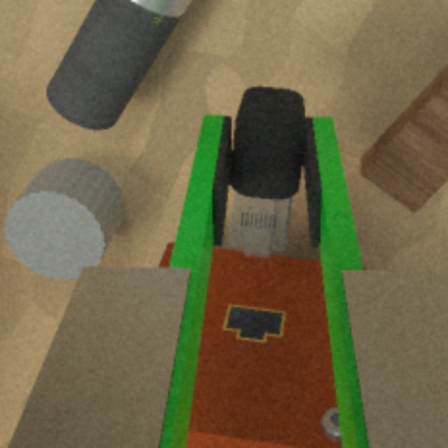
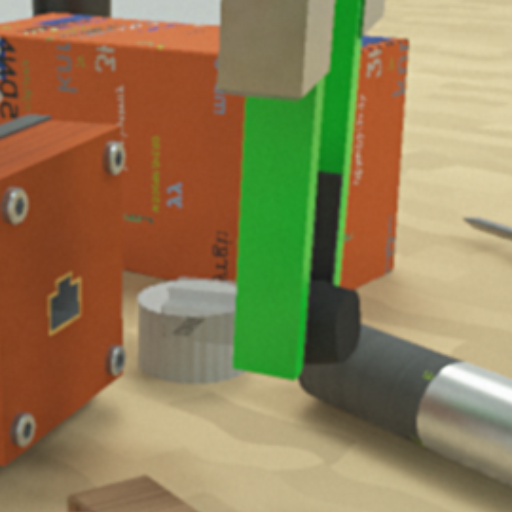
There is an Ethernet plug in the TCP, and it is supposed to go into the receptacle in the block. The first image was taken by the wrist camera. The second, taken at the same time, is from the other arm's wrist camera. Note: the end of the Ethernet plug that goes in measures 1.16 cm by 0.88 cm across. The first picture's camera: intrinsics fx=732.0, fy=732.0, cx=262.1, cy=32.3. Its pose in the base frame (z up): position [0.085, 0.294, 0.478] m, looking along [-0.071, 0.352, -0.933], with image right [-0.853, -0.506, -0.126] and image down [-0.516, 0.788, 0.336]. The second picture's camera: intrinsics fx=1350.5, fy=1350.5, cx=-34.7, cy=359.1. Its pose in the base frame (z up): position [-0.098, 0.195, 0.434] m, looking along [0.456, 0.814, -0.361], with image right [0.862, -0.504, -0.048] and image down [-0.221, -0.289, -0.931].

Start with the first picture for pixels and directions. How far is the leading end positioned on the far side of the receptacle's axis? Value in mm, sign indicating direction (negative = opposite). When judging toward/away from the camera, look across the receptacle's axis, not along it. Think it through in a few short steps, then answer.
The first picture: leading end at (257, 239), receptacle at (254, 320)
The second picture: leading end at (176, 308), receptacle at (64, 306)
Let g be the gap along the axis, d the offset away from the first picture's camera, and s the offset to the right in the first picture
s ≈ -0.5 mm
In the first picture it looks 15.8 mm out along the axis: 0.75 g + 0.66 d = 15.8
In the second picture it looks -2.6 mm across the axis (down is positive): 0.89 d + 0.45 s = -2.6
Solving: g = 23.4 mm, d = -2.7 mm
So: -2.7
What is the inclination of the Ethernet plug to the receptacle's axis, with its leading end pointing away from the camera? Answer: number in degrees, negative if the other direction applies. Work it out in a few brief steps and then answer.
If it were straight, the Ethernet plug would be seen about 54° from end-on
It's seen about 50° from end-on
Its rear end leans 54 - 50 = 4° closer to the camera, so its leading end points farther from the camera
So: +4
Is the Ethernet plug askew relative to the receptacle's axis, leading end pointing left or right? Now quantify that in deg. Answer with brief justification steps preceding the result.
Leading end at (257, 239)
30 mm back along its center line: (272, 115)
If it were straight, that would be at (265, 109)
The difference has a component of 7.3 px right
At about 5.17 px/mm, that's 7.3 / 5.17 = 1.4 mm
Its rear end leans asin(1.4 / 30) = 3° that way, so its leading end points left
So: Left, 3°
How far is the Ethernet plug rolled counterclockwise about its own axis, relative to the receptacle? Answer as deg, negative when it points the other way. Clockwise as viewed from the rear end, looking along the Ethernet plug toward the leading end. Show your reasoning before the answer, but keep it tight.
Across its leading end, its midline runs from (229, 236) to (284, 241)
Matched to the receptacle, that would run from (230, 234) to (284, 243)
So it's rolled about 6° counterclockwise
So: +6
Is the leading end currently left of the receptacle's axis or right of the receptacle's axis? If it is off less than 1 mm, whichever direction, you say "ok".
ok
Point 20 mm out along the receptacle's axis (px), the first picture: (259, 245)
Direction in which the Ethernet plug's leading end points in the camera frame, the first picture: [-0.10, 0.91, 0.41]
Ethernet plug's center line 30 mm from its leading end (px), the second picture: (331, 324)
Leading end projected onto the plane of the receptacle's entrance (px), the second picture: (65, 292)
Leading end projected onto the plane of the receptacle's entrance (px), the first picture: (251, 328)
